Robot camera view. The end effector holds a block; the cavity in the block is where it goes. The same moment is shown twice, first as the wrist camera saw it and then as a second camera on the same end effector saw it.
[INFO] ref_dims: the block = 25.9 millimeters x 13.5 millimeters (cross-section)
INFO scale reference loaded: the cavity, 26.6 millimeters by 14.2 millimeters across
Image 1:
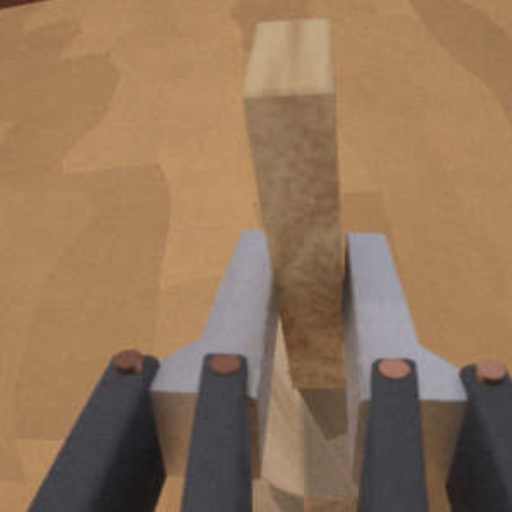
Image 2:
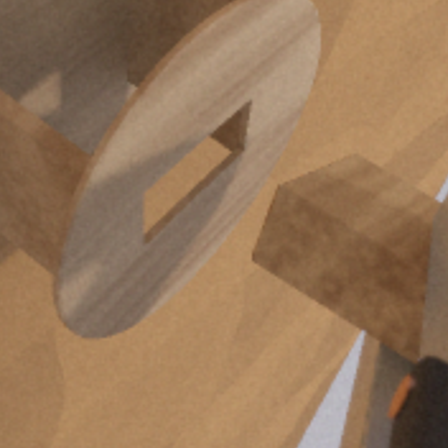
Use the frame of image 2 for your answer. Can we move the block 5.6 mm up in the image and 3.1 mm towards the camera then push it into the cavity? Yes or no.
No. That move goes the wrong way. Swing the block's rear end 3 degrees down in the image and 5 degrees away from the camera, pivoting on its tip. Roll it 28 degrees counterclockwise, as seen from its rear end. Shift the block 5.6 mm down in the image and 3.1 mm towards the camera. Then push it straight in.
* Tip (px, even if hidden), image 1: (319, 348)
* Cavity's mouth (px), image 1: (329, 397)
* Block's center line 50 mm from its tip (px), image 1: (306, 213)
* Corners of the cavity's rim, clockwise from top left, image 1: (287, 371), (329, 354), (373, 423), (328, 443)
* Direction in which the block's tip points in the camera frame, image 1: [0.09, 0.63, 0.77]
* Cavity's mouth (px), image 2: (197, 171)
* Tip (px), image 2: (303, 201)
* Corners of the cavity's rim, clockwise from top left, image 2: (143, 194), (252, 97), (243, 152), (143, 247)
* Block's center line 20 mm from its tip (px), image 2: (407, 264)
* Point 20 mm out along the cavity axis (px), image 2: (295, 238)
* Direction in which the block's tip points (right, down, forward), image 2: [-0.85, -0.52, 0.14]
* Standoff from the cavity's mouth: 16.9 mm
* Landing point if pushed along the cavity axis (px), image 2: (222, 146)
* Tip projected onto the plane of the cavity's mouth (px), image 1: (317, 381)
